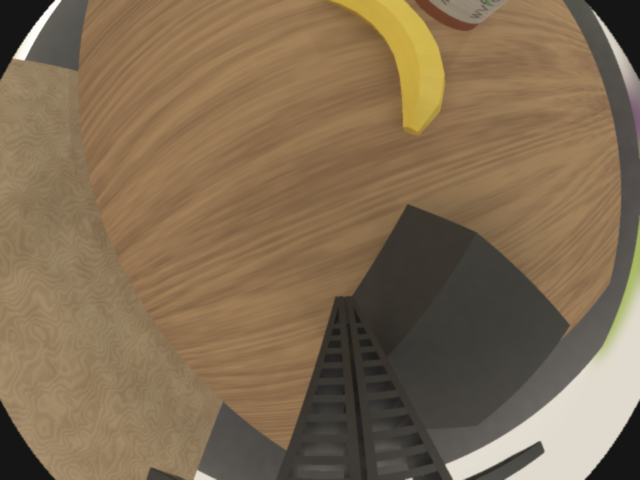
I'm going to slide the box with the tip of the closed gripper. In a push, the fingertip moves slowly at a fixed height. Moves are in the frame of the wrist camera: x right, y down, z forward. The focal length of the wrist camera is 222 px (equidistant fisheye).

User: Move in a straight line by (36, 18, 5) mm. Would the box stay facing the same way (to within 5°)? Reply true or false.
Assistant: true

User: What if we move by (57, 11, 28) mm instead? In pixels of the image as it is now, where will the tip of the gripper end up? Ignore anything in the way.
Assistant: (416, 302)

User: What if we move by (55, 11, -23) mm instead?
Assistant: (451, 328)

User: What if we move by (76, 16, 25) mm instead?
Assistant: (439, 308)
